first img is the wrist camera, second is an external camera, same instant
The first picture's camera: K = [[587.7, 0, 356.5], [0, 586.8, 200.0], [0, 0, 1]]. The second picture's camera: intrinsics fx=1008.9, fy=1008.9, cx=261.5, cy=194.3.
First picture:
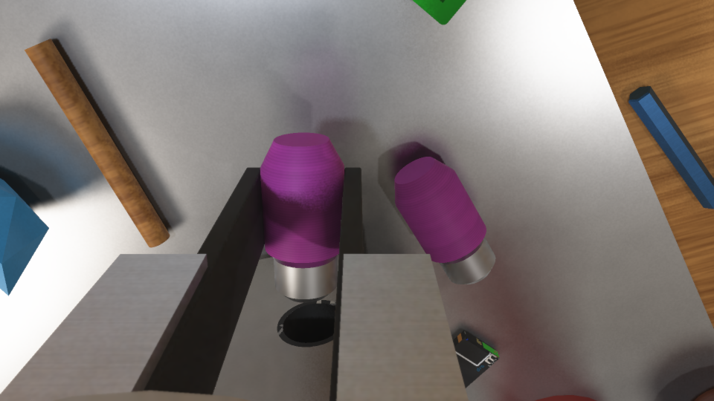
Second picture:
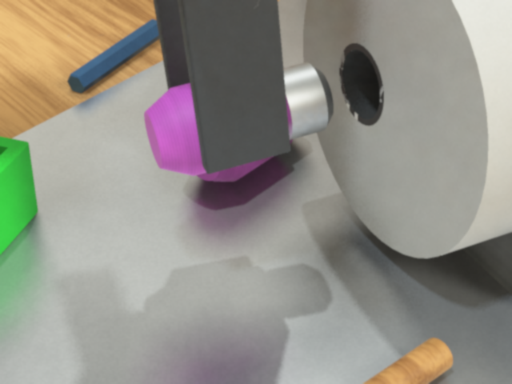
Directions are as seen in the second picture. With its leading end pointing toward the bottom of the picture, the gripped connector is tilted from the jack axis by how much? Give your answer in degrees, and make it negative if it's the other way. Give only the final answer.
-1

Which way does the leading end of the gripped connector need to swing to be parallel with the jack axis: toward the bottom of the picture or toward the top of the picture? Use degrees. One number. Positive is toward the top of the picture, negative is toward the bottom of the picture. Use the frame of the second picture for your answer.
-1

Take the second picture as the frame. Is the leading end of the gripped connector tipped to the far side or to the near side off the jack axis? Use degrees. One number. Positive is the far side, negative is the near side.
-9

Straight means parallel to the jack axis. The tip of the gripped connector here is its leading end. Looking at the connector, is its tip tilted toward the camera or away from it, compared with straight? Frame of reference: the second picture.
toward
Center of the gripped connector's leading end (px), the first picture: (306, 291)
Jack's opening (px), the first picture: (313, 322)
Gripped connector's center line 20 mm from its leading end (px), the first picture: (304, 223)
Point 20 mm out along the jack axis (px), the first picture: (301, 262)
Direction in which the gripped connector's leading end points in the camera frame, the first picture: [0.00, 0.94, 0.35]
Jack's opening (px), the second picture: (360, 84)
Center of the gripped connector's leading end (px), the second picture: (323, 94)
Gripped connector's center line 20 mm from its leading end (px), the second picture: (245, 115)
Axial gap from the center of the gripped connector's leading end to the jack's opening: 10.5 mm
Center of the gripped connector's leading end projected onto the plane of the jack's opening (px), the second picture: (361, 85)
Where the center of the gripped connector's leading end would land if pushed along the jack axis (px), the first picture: (312, 322)

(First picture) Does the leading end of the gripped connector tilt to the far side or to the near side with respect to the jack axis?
Near side

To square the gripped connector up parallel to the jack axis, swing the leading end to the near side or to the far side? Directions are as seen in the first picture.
Far side
